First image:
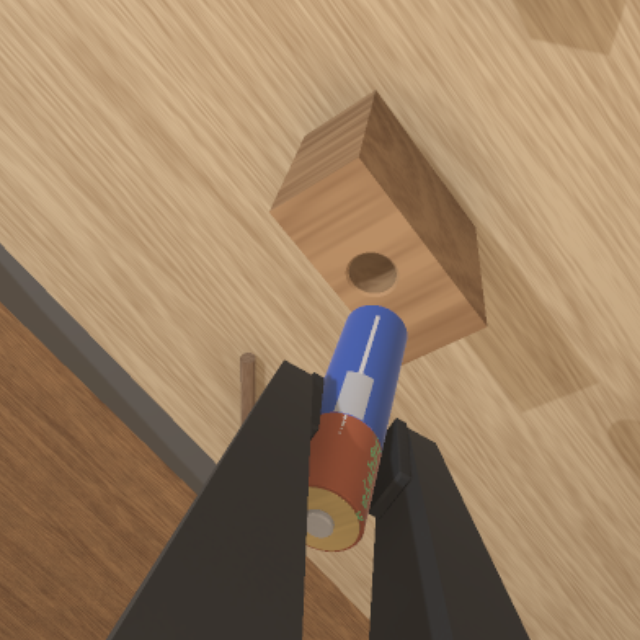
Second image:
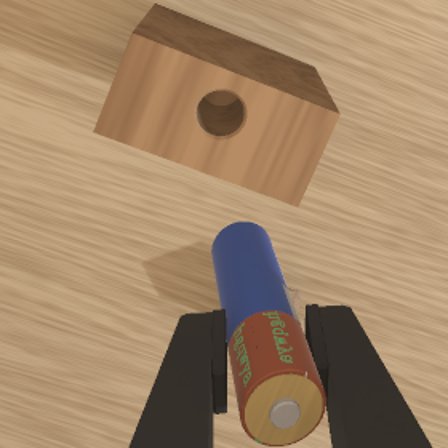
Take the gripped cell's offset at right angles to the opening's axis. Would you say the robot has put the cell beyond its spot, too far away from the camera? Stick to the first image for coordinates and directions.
No
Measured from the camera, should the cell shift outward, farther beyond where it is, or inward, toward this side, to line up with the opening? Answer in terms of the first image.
Outward
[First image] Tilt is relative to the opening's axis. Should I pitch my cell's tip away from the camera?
No.
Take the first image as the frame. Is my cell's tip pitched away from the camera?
Yes.
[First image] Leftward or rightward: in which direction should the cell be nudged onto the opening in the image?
Leftward
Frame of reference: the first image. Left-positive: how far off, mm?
-2.9 mm
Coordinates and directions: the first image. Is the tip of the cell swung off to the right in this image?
Yes.
